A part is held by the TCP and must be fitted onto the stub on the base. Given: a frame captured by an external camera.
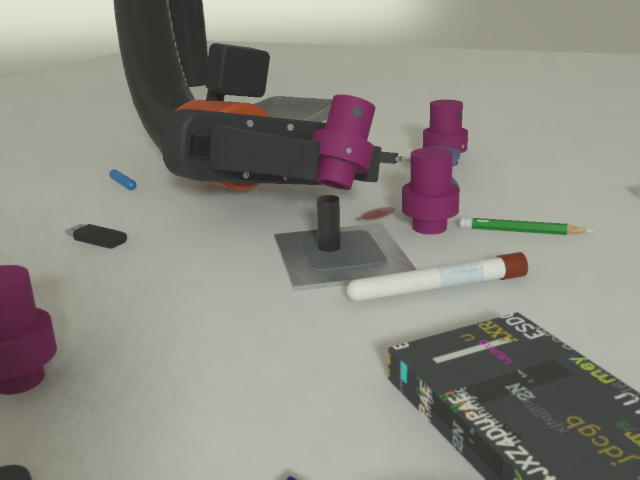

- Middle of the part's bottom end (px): [332, 184]
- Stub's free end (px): [327, 198]
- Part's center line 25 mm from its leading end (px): [343, 145]
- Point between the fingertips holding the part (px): [343, 162]
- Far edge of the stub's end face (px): [327, 194]
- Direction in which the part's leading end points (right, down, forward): [-0.26, 0.96, -0.10]
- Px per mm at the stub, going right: 1.6
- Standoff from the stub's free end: 7.7 mm
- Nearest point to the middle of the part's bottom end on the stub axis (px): [327, 186]
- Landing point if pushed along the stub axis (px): [333, 196]
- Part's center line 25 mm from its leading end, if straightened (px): [331, 144]
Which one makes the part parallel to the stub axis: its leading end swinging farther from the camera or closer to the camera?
Farther
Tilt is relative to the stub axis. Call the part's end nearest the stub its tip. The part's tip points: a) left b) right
a
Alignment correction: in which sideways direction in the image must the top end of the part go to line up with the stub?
Left
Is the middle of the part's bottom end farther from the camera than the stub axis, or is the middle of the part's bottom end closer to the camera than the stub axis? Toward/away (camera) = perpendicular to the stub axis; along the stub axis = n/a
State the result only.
Farther
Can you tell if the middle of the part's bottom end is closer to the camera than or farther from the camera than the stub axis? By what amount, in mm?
4.6 mm farther
